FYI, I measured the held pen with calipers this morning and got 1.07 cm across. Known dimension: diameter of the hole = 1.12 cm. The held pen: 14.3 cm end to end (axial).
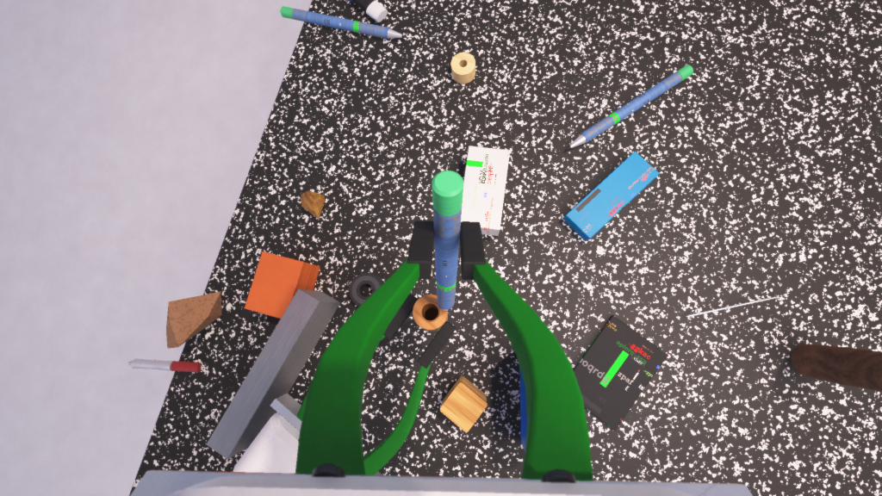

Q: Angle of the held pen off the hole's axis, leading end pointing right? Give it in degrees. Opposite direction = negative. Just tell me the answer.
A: -1
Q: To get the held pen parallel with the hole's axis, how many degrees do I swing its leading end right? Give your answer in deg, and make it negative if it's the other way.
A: +1
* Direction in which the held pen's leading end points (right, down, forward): [0.01, 0.44, 0.90]
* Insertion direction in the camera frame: [0.02, 0.22, 0.98]
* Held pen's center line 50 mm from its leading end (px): (446, 283)
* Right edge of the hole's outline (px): (438, 311)
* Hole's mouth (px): (430, 311)
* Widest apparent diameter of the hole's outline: 17 px
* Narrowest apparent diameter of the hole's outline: 17 px
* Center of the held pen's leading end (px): (445, 310)
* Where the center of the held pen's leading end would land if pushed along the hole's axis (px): (445, 311)
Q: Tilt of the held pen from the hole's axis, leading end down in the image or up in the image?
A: Down
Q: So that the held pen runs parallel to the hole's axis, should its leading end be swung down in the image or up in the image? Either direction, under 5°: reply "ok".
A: Up
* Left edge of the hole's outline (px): (421, 311)
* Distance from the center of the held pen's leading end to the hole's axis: 10.3 mm
